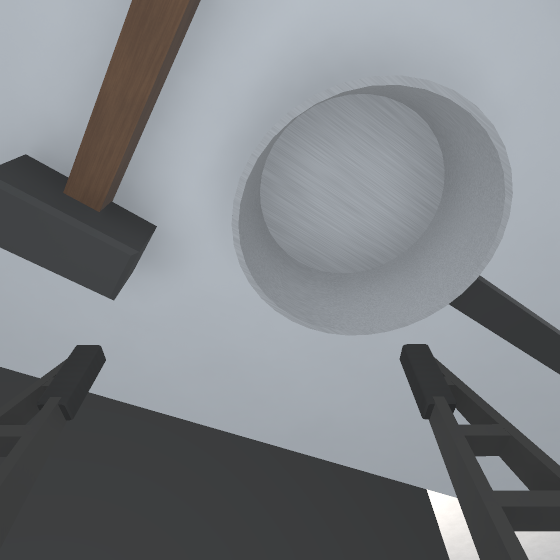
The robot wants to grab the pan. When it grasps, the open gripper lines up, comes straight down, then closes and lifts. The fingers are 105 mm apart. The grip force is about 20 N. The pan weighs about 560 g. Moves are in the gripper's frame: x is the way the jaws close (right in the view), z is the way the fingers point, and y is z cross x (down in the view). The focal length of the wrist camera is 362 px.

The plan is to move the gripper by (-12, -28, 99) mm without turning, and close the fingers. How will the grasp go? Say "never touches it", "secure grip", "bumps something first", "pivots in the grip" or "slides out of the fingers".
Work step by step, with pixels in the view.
Open fingertips: (144, 185) and (337, 184)
Their height above the table: 38 mm
Way in: clear.
The fingers overlap it by 21 mm from their tips.
Width at the pads: 9 mm
Once gripped, the pads press on it about 10° from head-on.
Weight: about 560 g
Center of mass: (365, 212), 75 mm horizontally from the middle of where it's gripped
That's more twist than the pads can resist.
Answer: pivots in the grip
